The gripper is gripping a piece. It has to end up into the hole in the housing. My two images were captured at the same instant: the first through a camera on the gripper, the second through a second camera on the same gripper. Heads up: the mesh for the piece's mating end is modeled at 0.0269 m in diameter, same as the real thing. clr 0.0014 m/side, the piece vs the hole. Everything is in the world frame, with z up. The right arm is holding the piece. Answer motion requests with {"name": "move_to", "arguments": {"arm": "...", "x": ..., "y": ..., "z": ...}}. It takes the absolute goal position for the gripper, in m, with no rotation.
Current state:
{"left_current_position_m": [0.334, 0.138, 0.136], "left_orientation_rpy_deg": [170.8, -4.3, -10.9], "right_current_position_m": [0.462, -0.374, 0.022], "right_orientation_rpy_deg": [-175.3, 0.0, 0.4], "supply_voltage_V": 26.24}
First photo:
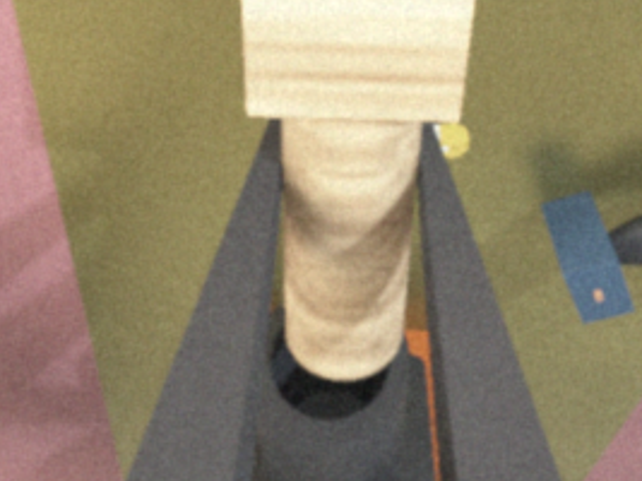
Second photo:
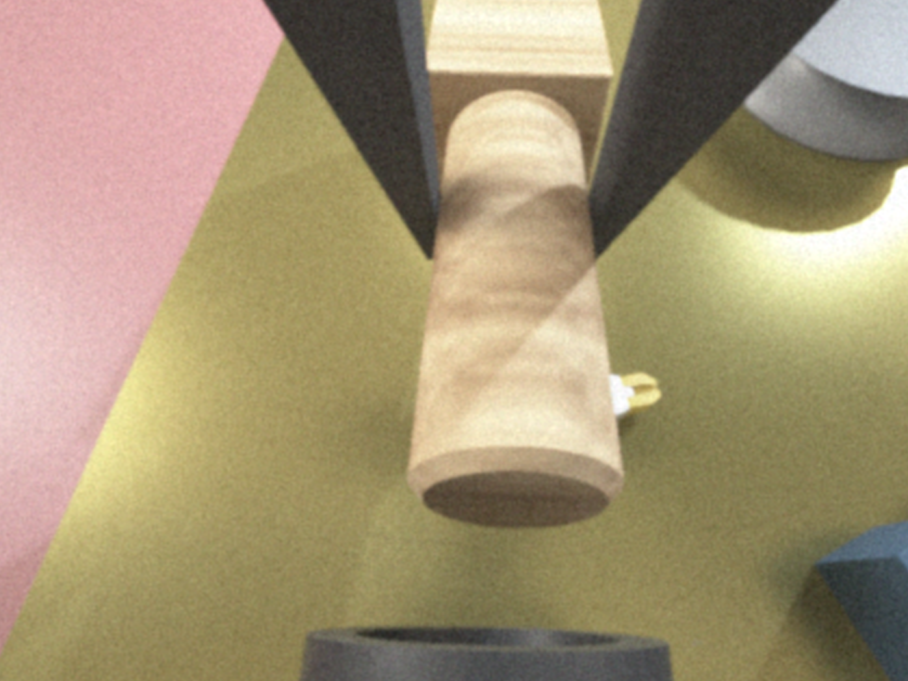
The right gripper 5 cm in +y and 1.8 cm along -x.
{"name": "move_to", "arguments": {"arm": "right", "x": 0.444, "y": -0.324, "z": 0.022}}
